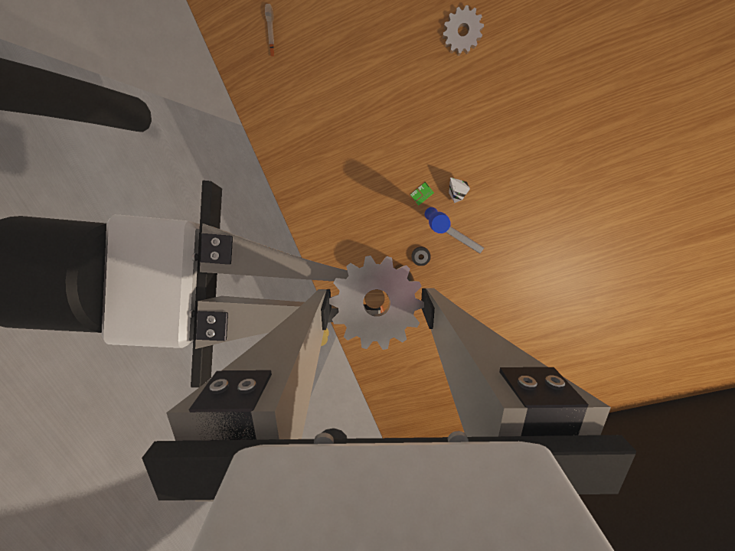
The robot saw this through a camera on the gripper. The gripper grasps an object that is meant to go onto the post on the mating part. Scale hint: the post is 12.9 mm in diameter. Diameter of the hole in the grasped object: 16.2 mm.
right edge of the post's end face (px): (384, 298)

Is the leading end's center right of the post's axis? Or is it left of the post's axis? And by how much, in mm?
0.9 mm right

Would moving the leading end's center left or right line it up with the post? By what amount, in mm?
0.9 mm left
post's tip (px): (374, 298)
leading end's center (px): (376, 301)
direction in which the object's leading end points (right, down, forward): [-0.01, -0.04, 1.00]
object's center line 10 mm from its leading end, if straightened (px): (376, 302)

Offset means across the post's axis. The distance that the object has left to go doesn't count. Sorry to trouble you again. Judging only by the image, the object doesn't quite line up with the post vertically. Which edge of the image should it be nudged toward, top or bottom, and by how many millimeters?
Top, 1.6 mm

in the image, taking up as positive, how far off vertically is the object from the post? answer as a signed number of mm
-1.6 mm

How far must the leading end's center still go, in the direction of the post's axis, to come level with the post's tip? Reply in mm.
Hard to tell from nearly end-on: roughly 0 to 13 mm. A look from the side would settle it.

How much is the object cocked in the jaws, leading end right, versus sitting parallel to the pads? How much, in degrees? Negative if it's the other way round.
0
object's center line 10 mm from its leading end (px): (376, 302)
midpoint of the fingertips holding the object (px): (376, 297)
